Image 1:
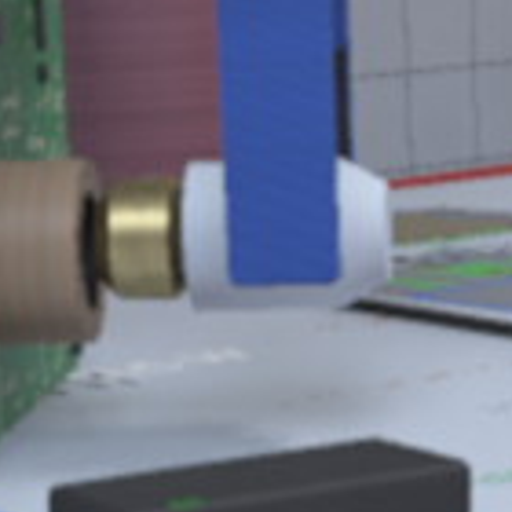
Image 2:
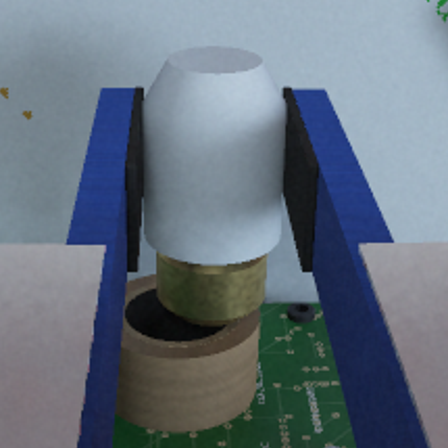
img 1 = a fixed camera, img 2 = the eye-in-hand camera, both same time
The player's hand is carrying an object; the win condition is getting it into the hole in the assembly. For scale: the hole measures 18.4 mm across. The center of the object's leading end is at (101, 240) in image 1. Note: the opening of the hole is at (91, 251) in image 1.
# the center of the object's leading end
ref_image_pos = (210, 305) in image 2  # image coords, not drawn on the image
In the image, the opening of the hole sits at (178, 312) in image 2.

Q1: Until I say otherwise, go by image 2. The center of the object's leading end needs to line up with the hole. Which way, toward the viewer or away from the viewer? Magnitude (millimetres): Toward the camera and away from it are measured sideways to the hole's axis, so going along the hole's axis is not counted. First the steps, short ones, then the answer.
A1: Image 2: tip at (210, 305), hole at (178, 312)
Image 1: tip at (101, 240), hole at (91, 251)
Let g be the gap along the axis, d the offset away from image 2's camera, and s the offset to the right in image 2
s ≈ 5.6 mm
In image 2 it looks 1.2 mm out along the axis: 0.85 g + 0.53 d - 0.01 s = 1.2
In image 1 it looks -1.5 mm across the axis (down is positive): 1.0 d + 0.09 s = -1.5
Solving: g = 2.7 mm, d = -2.0 mm
Final answer: away, 2.0 mm

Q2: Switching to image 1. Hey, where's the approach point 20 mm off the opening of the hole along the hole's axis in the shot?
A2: (221, 247)

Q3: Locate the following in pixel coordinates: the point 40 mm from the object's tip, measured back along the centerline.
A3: (368, 231)

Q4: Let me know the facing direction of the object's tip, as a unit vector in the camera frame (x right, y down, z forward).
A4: [-0.99, 0.02, 0.16]

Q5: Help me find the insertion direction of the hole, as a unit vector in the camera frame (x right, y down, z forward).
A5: [-0.99, 0.02, 0.16]

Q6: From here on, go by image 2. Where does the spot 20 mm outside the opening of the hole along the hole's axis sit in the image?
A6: (178, 207)

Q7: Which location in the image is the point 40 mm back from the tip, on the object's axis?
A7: (214, 77)

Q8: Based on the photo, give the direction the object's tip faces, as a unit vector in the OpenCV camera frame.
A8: [0.00, 0.93, 0.35]

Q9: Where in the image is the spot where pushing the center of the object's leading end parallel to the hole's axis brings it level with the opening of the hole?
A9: (210, 319)

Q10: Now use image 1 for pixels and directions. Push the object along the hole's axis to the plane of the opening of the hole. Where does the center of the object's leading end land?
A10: (84, 241)
